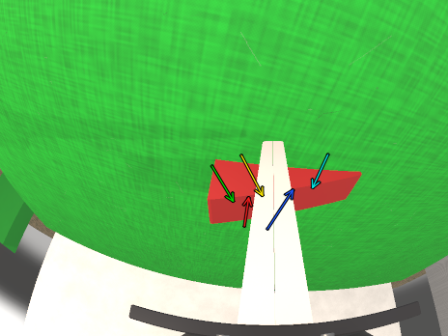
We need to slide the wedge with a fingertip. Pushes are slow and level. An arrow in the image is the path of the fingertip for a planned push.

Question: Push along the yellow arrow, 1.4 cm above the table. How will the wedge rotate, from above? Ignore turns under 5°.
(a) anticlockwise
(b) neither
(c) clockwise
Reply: a
